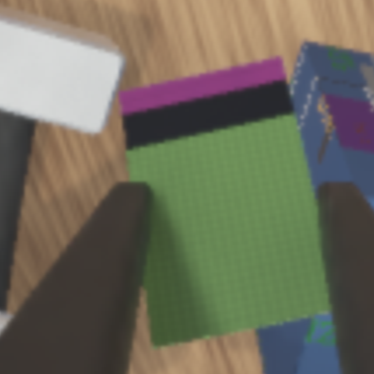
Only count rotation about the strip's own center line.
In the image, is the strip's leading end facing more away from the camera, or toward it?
Away
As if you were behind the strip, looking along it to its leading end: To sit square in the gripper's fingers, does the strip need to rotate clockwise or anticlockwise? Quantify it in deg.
Clockwise, 9°
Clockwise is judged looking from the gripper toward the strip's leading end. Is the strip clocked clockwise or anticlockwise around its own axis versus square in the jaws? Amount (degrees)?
Anticlockwise, 9°
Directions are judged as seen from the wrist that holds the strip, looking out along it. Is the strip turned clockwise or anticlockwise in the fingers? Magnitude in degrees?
Anticlockwise, 9°
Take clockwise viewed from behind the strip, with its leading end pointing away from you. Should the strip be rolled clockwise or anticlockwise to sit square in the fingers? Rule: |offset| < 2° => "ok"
Clockwise
